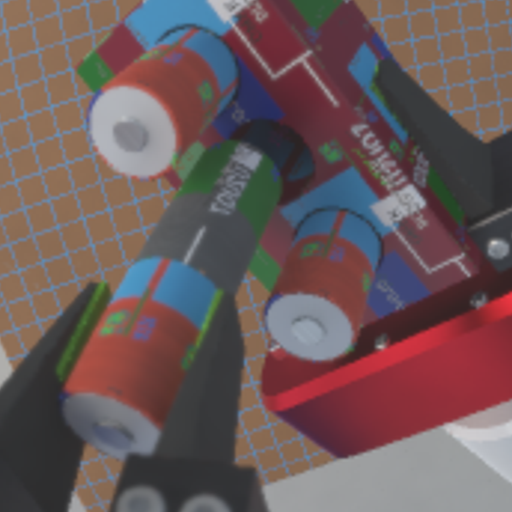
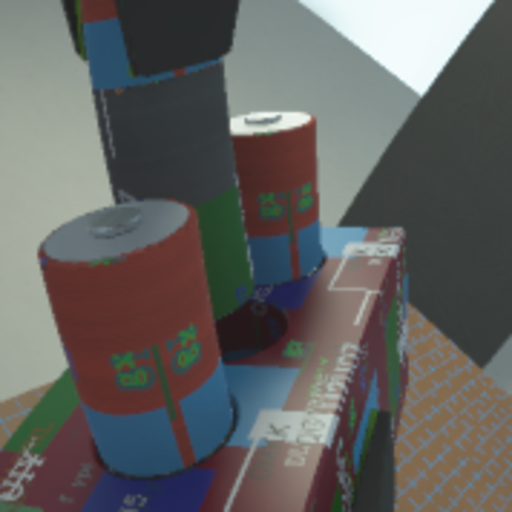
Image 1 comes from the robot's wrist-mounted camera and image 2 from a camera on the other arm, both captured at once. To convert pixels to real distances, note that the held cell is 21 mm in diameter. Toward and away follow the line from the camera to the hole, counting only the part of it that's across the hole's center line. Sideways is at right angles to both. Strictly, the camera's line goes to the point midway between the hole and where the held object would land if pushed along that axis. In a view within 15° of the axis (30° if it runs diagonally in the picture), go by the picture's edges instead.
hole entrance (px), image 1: (267, 163)
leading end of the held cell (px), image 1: (239, 178)
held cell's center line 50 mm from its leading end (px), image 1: (155, 339)
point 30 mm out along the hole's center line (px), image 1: (222, 237)
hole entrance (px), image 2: (226, 327)
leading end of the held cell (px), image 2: (199, 296)
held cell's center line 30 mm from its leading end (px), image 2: (165, 131)
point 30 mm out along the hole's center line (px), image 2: (204, 159)
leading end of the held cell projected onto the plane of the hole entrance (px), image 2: (203, 320)
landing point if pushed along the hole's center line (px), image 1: (246, 168)

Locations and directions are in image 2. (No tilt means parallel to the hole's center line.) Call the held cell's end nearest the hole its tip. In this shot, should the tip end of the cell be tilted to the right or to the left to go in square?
It should be tilted to the left.

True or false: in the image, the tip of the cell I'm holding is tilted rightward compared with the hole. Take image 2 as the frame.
True

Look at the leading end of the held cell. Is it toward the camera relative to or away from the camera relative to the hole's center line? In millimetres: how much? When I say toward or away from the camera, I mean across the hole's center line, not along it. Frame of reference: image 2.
away, 4.3 mm

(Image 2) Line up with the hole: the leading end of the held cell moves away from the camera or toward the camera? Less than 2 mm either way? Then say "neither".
toward

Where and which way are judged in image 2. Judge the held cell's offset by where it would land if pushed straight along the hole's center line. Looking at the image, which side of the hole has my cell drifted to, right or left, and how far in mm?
Left, 4.0 mm

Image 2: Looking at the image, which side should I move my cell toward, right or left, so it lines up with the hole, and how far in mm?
Right, 4.0 mm
